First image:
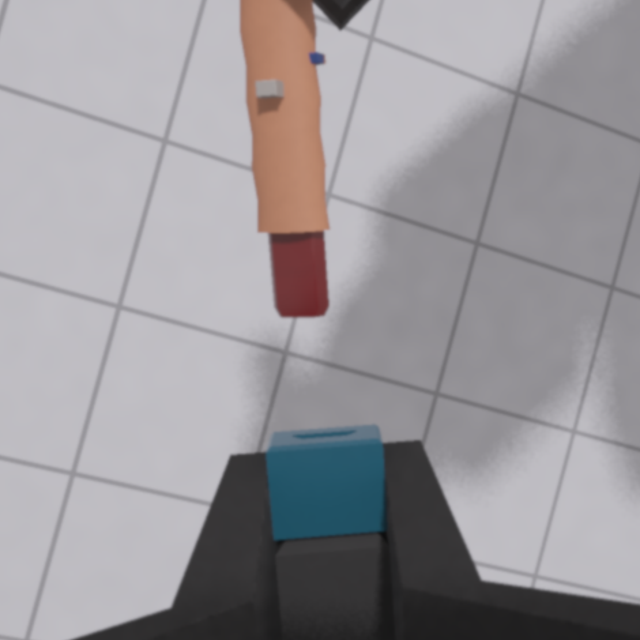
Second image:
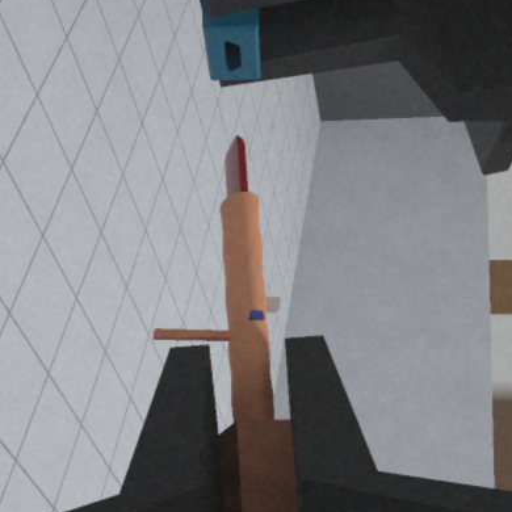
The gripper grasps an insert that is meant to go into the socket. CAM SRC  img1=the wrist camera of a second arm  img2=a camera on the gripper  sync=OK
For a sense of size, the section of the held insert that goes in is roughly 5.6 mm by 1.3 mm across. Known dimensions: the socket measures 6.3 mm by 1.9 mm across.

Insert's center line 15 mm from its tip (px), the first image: (287, 153)
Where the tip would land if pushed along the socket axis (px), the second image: (233, 63)
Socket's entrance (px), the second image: (232, 56)
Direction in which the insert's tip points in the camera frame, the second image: [-0.09, -0.93, 0.36]
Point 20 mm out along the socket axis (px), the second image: (237, 203)
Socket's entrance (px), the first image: (324, 434)
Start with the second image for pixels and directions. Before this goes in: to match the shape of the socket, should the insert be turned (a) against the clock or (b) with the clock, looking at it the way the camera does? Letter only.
a
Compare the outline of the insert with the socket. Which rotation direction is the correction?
Counterclockwise
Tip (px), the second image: (235, 144)
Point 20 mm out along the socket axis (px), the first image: (308, 225)
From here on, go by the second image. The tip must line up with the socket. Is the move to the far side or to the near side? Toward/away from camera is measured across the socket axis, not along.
Near side
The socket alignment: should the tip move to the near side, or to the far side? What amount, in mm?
1 mm to the near side
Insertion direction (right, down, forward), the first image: [0.06, 0.98, 0.19]
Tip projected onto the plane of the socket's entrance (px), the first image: (309, 435)
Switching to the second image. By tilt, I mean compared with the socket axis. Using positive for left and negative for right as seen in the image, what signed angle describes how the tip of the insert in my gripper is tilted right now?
2°
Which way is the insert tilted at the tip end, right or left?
Left
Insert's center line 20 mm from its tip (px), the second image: (245, 301)
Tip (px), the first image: (300, 317)
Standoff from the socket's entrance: 12 mm
